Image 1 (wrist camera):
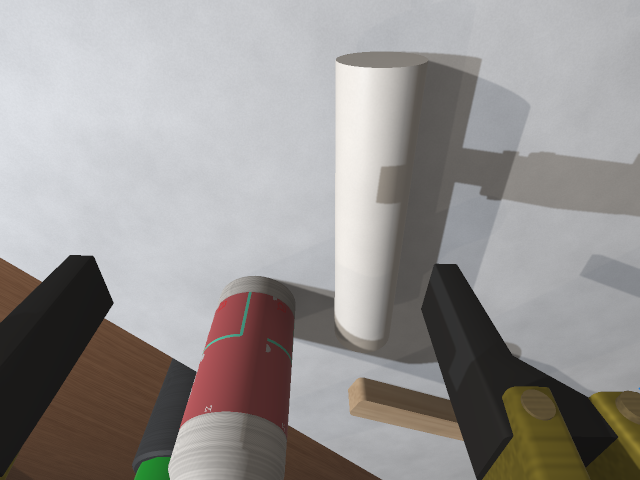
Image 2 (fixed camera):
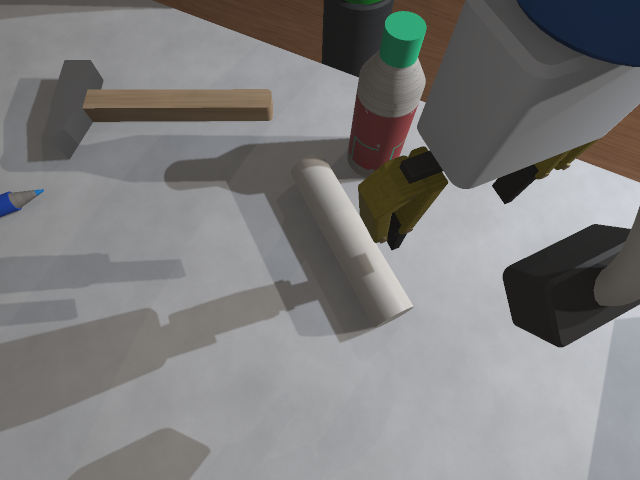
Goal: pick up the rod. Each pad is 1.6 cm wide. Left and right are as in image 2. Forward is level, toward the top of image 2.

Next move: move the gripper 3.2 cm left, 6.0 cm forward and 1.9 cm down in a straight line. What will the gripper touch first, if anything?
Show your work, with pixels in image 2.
Path of the gripper's tip: [447, 215] to [385, 155]
Height above the table: 11.0 cm to 9.1 cm
Nothing is in the way.
Answer: Nothing
